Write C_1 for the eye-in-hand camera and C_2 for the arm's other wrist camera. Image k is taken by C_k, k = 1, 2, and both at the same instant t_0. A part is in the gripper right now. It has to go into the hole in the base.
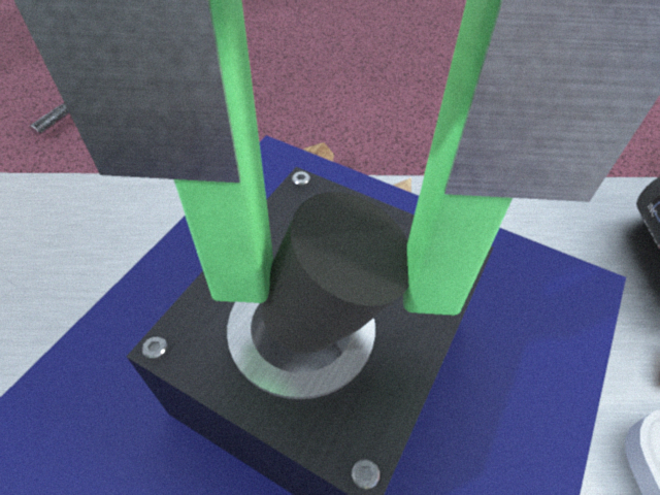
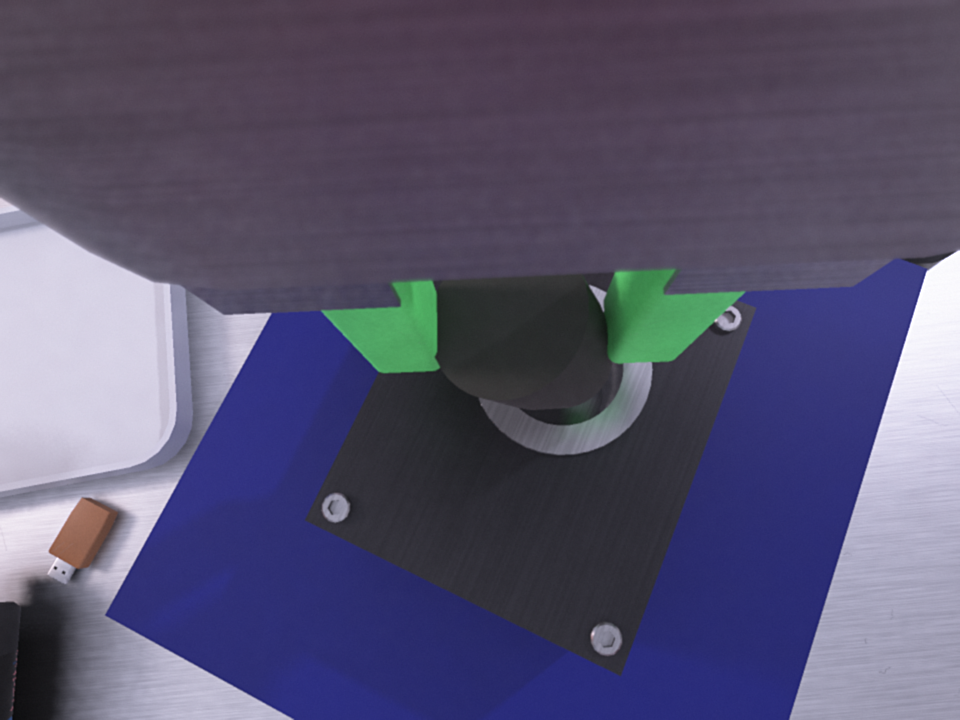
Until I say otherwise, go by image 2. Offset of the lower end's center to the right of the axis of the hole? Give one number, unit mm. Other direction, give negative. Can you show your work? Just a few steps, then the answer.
Lower end at [562, 358], hole at [561, 364]
Gap along the axis ≈ 5.7 mm
Pushed straight in, it lands at [560, 364]
Its miss has a component of 0.5 px to the left
Scale that way ≈ 4.41 px/mm
Offset = 0.5 / 4.41 = 0.1 mm
Answer: -0.1
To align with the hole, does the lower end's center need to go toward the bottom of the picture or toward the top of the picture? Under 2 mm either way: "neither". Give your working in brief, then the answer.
Lower end at [562, 358], hole at [561, 364]
Gap along the axis ≈ 5.7 mm
Pushed straight in, it lands at [560, 364]
Its miss has a component of 0.1 px toward the bottom of the picture
Scale that way ≈ 4.26 px/mm
Offset = 0.1 / 4.26 = 0.0 mm
Answer: neither
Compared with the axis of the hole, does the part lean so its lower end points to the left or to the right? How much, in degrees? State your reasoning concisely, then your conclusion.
Lower end at [562, 358]
30 mm back along its center line: [512, 321]
If it were straight, that would be at [576, 315]
The difference has a component of 63.9 px to the left
At about 5.8 px/mm, that's 63.9 / 5.8 = 11.0 mm
Its upper end leans asin(11.0 / 30) = 22° that way, so its lower end points to the right
Answer: 22 degrees right
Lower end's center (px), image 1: [301, 314]
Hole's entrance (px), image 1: [301, 324]
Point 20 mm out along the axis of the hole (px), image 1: [299, 285]
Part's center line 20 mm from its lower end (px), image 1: [330, 276]
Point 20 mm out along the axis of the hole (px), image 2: [569, 340]
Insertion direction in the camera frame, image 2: [0.05, 0.24, 0.97]
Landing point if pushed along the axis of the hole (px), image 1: [301, 324]
